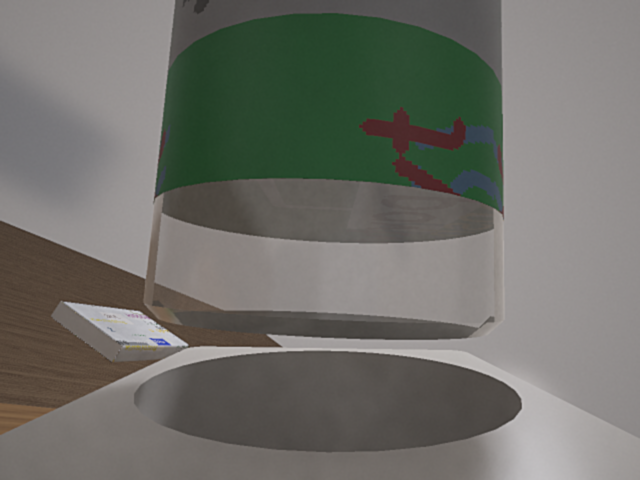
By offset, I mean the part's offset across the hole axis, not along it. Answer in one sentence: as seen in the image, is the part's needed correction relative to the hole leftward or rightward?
Its needed correction is rightward.
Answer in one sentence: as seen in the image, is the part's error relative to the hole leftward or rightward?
Its error is leftward.
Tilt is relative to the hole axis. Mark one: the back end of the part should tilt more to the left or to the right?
left
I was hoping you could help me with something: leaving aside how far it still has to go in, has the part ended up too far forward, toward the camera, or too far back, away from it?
forward
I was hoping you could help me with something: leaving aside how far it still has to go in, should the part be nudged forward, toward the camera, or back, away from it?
back
